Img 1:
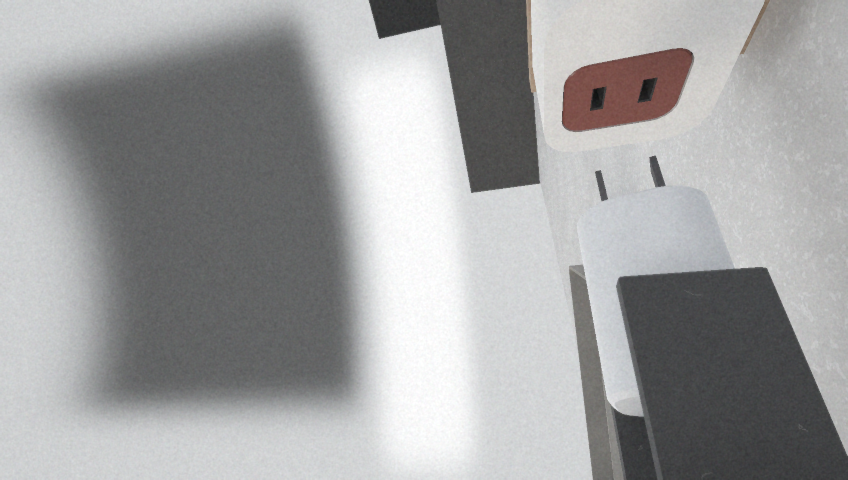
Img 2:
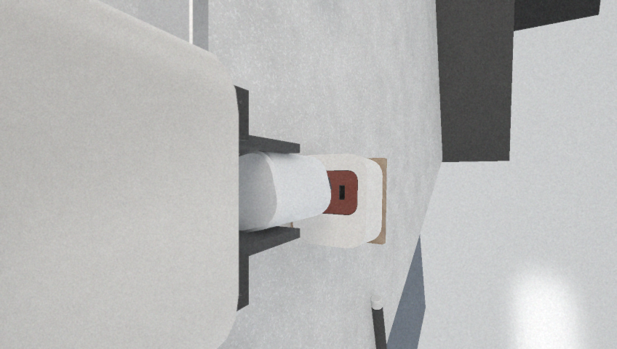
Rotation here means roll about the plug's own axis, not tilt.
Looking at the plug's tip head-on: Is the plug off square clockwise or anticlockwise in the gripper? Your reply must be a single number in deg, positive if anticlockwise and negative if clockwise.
-14
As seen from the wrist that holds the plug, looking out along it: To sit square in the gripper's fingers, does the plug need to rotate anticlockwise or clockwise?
clockwise
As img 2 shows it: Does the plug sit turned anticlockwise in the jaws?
yes
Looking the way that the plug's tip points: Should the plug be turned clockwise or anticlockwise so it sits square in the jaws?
clockwise
